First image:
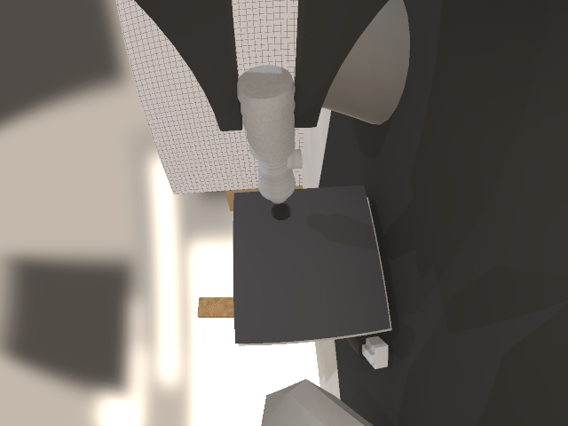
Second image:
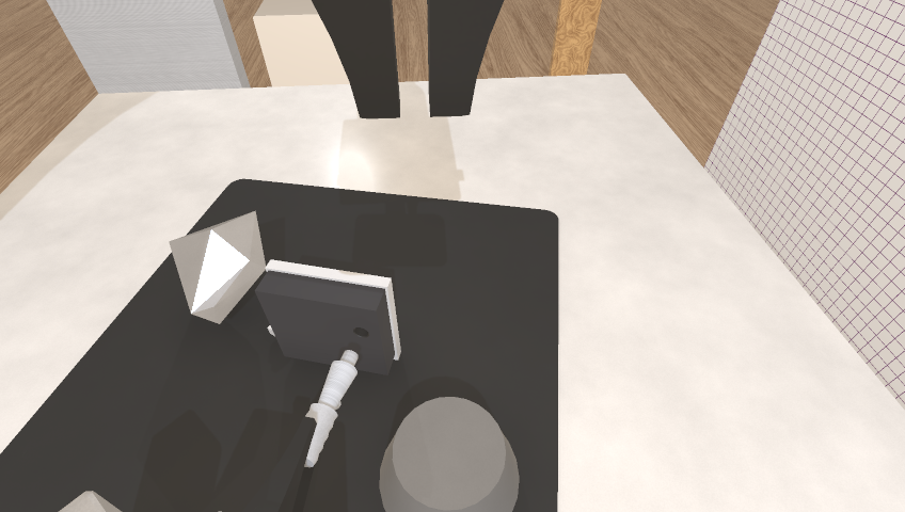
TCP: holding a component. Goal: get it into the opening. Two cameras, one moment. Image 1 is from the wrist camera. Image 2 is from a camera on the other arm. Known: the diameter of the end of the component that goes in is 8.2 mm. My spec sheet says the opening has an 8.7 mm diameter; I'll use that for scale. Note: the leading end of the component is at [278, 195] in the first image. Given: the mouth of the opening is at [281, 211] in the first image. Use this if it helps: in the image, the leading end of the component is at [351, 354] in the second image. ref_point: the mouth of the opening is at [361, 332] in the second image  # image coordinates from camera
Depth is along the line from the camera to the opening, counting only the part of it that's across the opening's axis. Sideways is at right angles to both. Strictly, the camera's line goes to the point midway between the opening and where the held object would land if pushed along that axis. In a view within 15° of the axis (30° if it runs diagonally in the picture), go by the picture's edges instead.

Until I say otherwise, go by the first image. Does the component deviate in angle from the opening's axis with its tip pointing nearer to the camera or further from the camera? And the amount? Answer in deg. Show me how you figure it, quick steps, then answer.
If it were straight, the component would be seen about 29° from end-on
It's seen about 27° from end-on
Its rear end leans 29 - 27 = 2° nearer to the camera, so its tip points further from the camera
Answer: Further, 2°
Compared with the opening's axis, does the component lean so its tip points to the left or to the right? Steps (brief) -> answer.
Tip at [278, 195]
50 mm back along its center line: [267, 107]
If it were straight, that would be at [273, 102]
The difference has a component of 5.5 px to the left
At about 3.85 px/mm, that's 5.5 / 3.85 = 1.4 mm
Its rear end leans asin(1.4 / 50) = 2° that way, so its tip points to the right
Answer: Right
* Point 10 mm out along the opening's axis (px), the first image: [281, 201]
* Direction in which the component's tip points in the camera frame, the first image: [0.02, 0.41, 0.91]
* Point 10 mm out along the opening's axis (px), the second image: [355, 347]
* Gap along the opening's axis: 15.4 mm
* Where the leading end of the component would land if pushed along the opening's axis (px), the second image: [361, 331]
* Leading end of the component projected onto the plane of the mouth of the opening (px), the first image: [279, 211]
